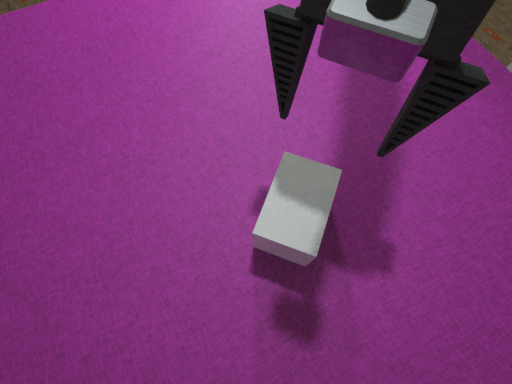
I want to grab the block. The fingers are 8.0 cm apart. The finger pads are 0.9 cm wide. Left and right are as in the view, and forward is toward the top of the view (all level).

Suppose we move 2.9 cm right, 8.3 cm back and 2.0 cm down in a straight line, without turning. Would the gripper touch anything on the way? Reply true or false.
false
